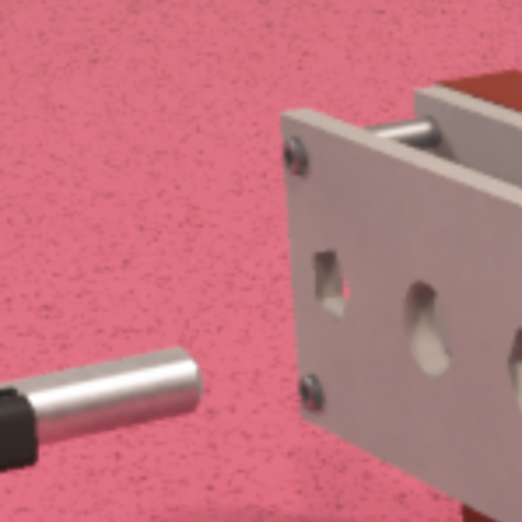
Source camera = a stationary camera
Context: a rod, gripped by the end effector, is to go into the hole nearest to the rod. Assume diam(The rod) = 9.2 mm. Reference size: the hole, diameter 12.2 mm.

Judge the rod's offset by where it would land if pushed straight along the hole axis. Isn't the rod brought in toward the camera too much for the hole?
Yes
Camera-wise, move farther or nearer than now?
Farther
